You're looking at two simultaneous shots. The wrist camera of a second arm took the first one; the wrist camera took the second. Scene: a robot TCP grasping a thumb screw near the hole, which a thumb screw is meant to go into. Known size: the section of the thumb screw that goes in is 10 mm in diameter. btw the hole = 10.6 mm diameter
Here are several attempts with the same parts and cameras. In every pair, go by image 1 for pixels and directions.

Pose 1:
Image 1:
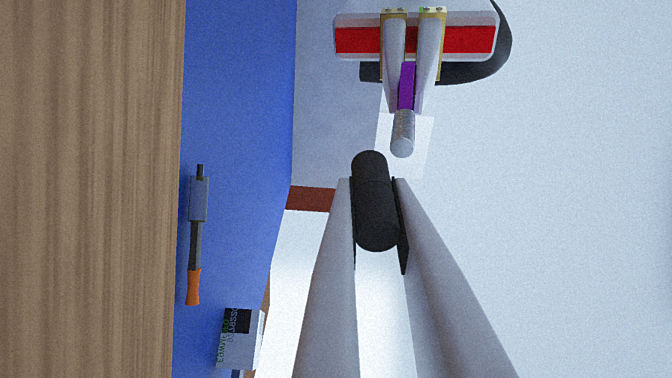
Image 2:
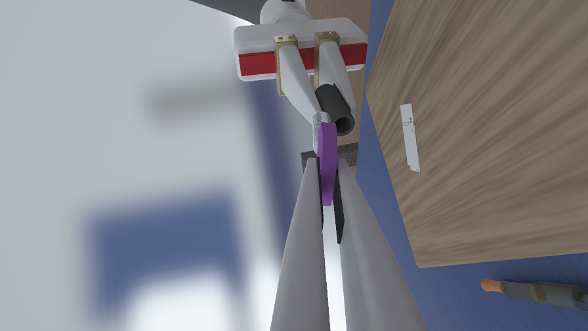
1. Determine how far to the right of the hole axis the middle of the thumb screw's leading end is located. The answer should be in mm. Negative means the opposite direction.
14.0

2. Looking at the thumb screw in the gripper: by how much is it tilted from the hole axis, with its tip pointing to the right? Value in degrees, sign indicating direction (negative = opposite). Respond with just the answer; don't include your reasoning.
-10

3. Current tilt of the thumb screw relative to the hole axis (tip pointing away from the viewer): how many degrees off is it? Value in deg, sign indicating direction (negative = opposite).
-3

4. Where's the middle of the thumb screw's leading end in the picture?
[401, 148]

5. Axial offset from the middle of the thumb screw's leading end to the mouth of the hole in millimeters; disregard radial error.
1.5 mm

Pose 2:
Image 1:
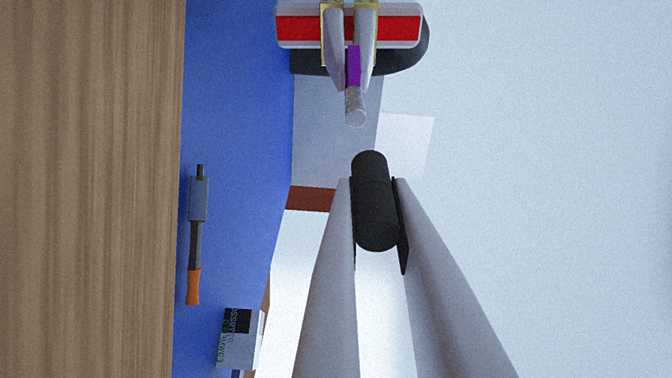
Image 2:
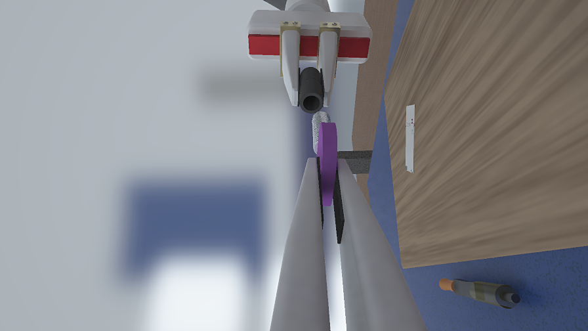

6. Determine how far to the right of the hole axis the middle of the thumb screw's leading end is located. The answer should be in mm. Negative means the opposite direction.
-3.5

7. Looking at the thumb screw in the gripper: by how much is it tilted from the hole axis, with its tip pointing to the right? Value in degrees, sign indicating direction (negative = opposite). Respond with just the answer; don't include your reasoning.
0

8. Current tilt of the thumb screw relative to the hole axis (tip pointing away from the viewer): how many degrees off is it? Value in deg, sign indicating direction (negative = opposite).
0

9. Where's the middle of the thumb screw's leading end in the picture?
[356, 119]

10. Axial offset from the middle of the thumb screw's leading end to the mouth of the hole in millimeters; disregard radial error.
28.9 mm

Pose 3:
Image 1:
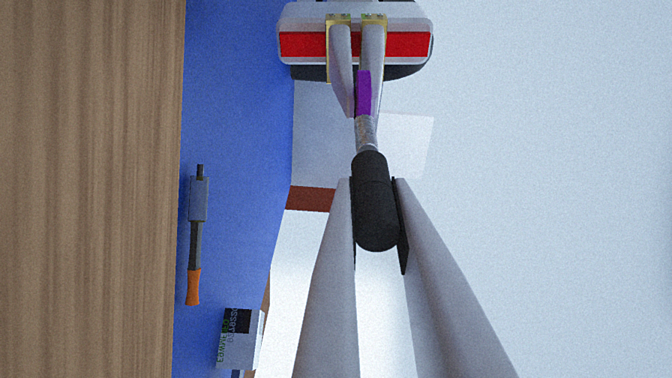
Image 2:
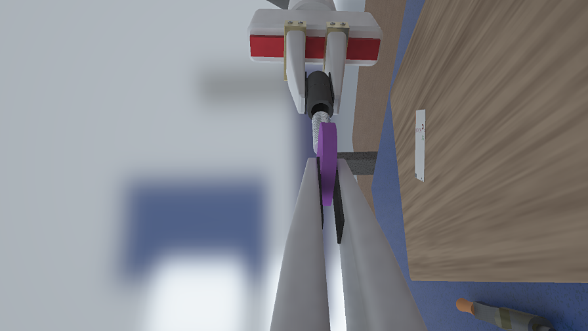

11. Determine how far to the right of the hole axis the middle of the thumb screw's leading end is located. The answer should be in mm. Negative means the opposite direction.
0.0

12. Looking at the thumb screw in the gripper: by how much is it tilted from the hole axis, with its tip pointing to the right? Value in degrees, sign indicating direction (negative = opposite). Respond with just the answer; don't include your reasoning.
0

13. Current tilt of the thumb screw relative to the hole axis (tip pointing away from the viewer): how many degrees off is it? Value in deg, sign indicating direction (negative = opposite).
0

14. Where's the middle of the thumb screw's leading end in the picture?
[367, 153]

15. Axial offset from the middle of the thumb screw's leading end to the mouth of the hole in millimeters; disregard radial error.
8.3 mm

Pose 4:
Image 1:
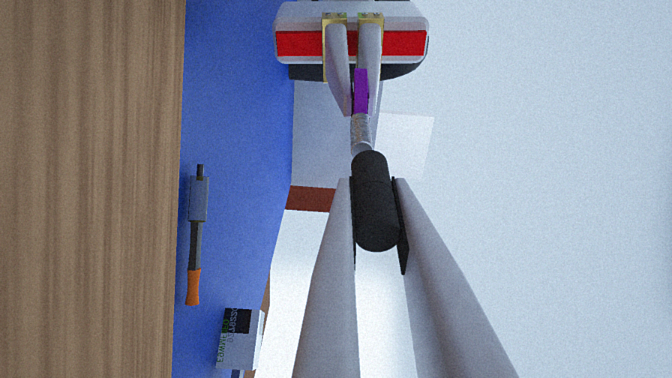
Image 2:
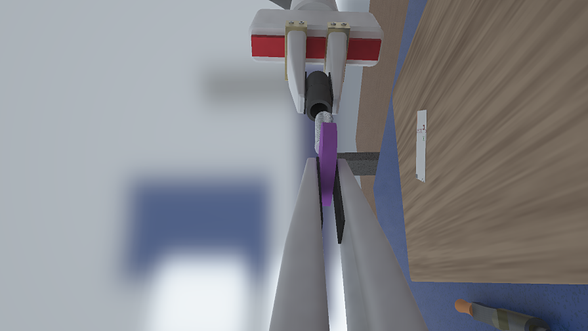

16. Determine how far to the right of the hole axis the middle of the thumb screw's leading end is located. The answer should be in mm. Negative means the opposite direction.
-2.3

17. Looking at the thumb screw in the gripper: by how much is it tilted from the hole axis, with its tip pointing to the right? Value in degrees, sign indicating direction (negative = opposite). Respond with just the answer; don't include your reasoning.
-1

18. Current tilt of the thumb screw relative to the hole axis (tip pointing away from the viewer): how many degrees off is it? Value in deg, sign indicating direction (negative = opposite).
0

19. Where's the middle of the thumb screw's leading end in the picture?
[362, 151]

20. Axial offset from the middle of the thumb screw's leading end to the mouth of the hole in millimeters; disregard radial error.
9.2 mm
